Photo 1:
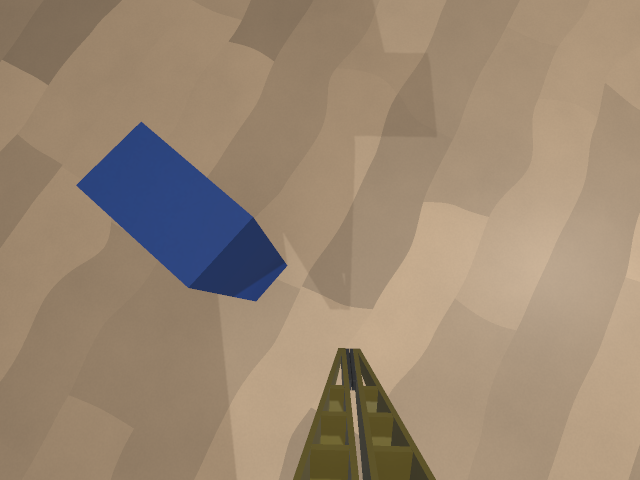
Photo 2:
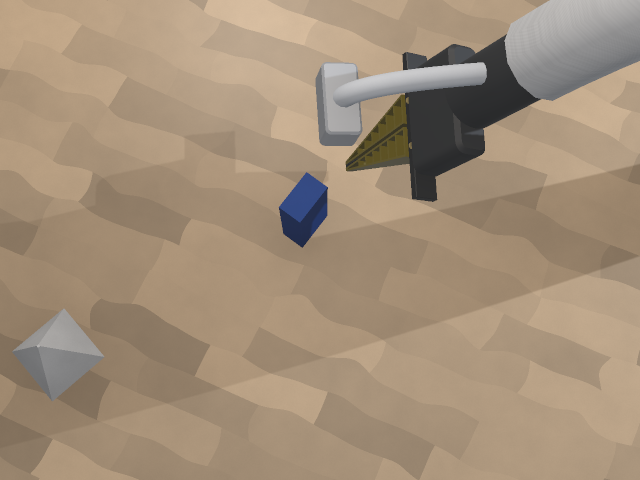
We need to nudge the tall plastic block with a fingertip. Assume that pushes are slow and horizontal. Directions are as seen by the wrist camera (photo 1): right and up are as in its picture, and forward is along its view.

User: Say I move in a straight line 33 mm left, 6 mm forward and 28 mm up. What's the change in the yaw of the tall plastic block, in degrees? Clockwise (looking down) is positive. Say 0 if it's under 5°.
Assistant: 0
